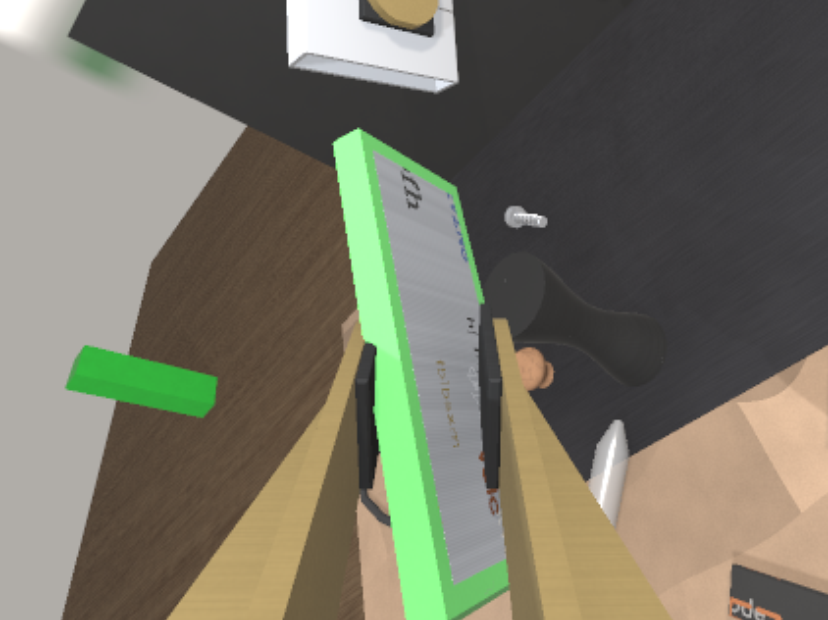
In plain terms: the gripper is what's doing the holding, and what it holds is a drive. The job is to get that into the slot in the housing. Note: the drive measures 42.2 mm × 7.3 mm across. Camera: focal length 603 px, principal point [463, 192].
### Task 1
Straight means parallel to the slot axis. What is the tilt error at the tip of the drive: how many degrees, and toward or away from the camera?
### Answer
17.8° away from the camera
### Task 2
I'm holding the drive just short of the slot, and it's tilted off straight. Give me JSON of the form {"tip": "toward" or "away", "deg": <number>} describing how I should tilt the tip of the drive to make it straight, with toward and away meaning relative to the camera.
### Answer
{"tip": "toward", "deg": 17.8}
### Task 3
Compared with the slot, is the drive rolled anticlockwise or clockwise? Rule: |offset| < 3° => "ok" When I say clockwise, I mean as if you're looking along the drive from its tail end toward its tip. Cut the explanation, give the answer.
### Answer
clockwise
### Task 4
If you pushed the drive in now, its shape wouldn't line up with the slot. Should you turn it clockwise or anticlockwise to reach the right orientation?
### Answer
Turn it anticlockwise.
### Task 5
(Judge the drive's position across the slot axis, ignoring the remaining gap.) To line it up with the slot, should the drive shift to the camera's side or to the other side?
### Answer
the other side
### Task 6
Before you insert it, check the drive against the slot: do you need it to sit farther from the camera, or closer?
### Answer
Farther
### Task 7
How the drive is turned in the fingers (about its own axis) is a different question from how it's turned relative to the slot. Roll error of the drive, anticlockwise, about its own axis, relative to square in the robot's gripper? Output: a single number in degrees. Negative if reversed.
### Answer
30.8
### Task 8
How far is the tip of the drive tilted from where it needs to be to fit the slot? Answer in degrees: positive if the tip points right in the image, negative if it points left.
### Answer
-7.1°
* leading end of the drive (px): [400, 163]
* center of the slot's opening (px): [378, 74]
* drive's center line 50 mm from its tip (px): [442, 367]
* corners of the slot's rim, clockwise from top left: [294, 66], [307, 54], [453, 82], [436, 91]
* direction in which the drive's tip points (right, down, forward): [-0.22, -0.87, 0.43]
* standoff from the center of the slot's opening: 25.5 mm
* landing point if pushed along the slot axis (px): [394, 64]
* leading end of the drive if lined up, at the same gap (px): [383, 170]
